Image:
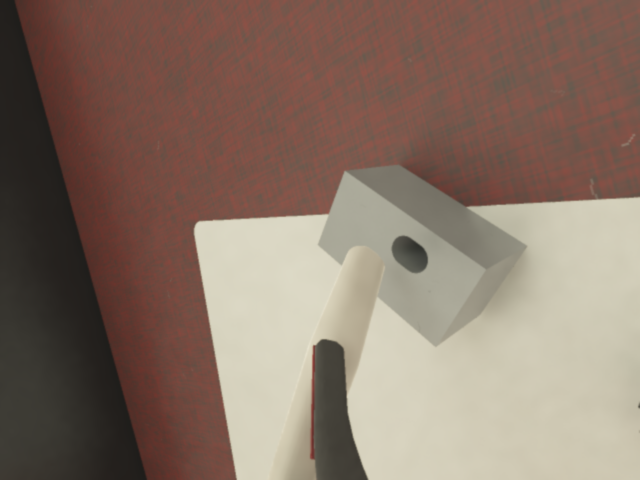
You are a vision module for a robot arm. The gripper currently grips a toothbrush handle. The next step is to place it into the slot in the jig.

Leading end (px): (368, 255)
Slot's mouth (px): (409, 254)
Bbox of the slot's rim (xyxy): [391, 235, 428, 273]
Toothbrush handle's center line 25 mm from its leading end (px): (352, 300)
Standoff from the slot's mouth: 18 mm
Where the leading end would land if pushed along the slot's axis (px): (397, 245)
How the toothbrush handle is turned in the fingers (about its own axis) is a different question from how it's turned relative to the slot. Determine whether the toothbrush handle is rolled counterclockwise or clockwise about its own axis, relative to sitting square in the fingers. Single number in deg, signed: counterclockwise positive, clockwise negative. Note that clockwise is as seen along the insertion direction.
-17
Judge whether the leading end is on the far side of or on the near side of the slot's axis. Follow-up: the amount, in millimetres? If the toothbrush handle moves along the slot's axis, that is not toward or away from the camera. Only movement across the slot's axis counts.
3 mm to the far side
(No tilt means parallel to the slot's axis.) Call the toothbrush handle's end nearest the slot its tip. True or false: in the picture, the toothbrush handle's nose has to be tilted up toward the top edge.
False
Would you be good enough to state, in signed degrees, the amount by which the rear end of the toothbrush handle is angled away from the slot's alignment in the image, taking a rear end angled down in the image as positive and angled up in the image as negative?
+26°
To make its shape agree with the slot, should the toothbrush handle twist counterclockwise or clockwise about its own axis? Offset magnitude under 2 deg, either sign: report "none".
Counterclockwise
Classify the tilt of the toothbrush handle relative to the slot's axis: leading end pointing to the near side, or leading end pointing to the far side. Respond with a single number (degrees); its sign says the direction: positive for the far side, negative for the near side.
17
